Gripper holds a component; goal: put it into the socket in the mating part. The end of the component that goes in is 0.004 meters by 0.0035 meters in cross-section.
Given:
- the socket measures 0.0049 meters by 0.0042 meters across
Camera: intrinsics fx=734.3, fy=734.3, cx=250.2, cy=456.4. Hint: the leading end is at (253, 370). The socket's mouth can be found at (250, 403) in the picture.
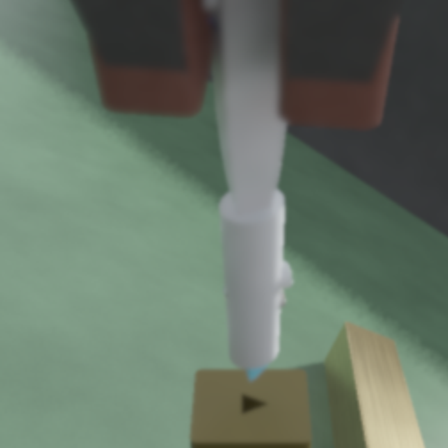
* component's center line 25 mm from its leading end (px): (252, 255)
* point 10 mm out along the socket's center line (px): (250, 351)
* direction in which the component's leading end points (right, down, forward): [0.01, 0.45, 0.89]
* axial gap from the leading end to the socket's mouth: 4 mm
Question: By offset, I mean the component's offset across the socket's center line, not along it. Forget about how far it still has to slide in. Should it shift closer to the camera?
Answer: Yes
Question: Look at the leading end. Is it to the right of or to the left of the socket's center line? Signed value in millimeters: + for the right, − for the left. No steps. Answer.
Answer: 0
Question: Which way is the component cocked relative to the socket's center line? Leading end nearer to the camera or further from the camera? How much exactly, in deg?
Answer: 18° further
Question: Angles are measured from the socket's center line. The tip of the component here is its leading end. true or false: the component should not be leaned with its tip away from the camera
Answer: true
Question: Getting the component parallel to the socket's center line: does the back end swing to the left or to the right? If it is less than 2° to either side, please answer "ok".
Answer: ok
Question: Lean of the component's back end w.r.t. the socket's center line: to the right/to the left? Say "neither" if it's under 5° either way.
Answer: neither
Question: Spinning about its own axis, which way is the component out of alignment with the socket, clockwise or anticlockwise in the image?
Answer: It's out anticlockwise.
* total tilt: 18°
